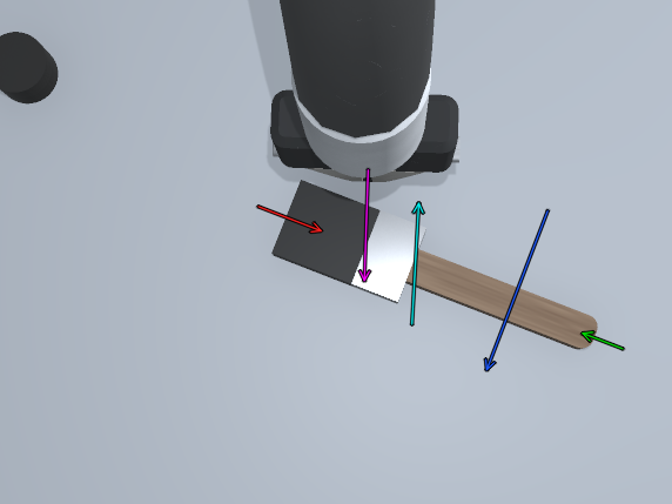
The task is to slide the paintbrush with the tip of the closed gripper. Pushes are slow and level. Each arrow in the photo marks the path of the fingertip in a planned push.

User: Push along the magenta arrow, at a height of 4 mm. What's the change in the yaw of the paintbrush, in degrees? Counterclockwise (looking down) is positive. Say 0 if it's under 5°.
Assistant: 26
